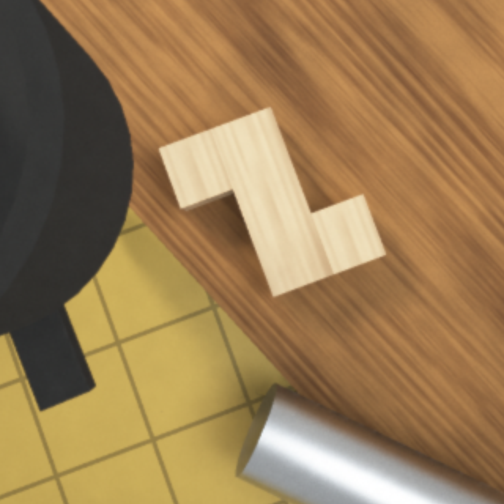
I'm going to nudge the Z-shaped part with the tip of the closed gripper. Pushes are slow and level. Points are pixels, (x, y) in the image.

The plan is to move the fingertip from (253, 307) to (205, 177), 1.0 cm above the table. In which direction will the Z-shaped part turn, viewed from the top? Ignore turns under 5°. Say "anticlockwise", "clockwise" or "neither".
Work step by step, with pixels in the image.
In the image, it goes mostly up.
The center of mass is at (271, 202).
The push's line passes left of the center of mass.
Pushing up, left of the center of mass, turns it clockwise.
Answer: clockwise
